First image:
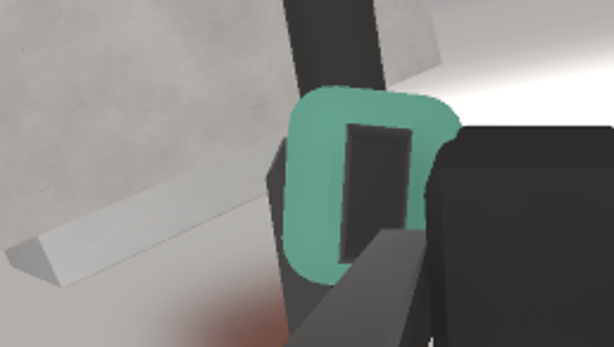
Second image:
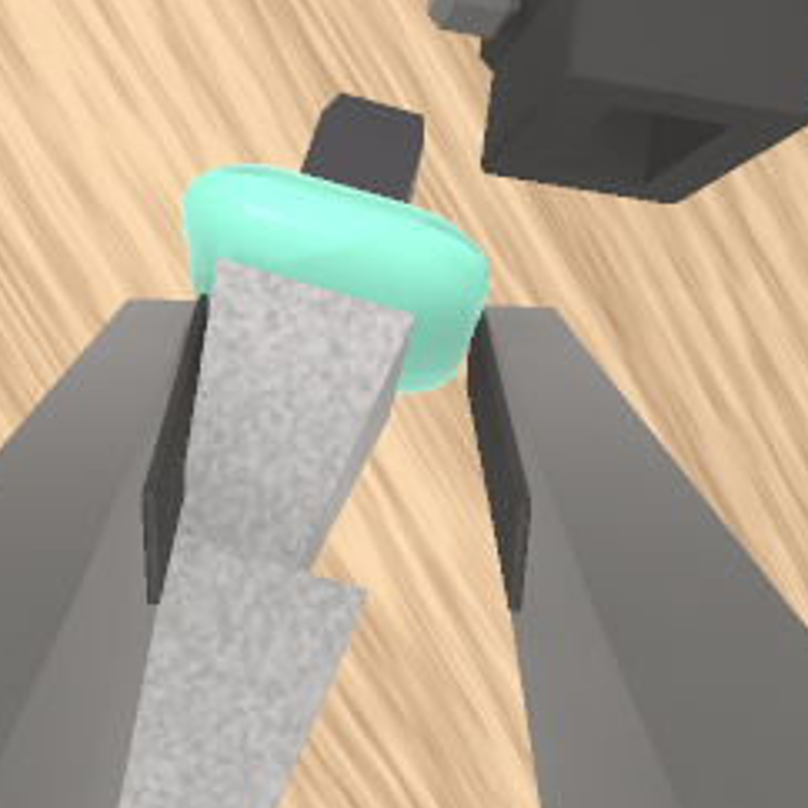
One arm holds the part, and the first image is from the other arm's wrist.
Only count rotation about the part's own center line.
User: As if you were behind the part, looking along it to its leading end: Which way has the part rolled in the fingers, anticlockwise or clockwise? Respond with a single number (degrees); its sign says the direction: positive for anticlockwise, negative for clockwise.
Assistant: -2
